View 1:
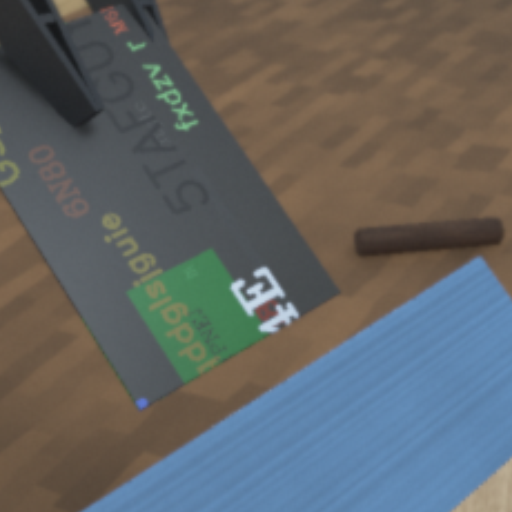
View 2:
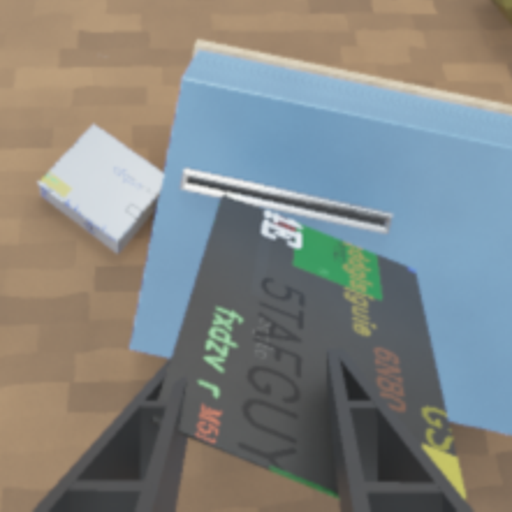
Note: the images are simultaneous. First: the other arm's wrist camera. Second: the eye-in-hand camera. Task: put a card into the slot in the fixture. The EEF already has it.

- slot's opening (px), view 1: (306, 367)
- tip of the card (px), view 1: (246, 348)
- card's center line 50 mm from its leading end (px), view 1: (121, 159)
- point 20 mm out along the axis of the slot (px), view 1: (254, 290)
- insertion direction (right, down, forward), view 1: [0.57, 0.80, -0.19]
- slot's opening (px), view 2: (285, 202)
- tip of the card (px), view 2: (317, 231)
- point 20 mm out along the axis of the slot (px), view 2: (284, 234)
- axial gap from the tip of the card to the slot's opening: 10.2 mm
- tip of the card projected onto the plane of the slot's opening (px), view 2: (316, 215)
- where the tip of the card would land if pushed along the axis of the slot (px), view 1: (273, 389)

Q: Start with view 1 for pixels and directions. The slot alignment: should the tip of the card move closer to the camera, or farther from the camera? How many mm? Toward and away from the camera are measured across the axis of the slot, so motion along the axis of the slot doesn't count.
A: farther, 4.2 mm

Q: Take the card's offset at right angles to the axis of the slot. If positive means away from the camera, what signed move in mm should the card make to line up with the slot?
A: +4.2 mm

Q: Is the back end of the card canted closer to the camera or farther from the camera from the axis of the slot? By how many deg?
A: farther, 2°

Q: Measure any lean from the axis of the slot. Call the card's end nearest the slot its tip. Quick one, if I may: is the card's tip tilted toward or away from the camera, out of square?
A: Toward

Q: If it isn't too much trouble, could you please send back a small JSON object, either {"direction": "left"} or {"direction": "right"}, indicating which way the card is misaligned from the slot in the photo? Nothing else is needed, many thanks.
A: {"direction": "left"}

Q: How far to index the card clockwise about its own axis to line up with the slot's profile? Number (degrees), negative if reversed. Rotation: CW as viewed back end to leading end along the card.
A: -9

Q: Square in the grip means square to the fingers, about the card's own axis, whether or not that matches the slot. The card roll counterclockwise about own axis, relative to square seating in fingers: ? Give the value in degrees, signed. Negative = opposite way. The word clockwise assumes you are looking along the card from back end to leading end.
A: -21
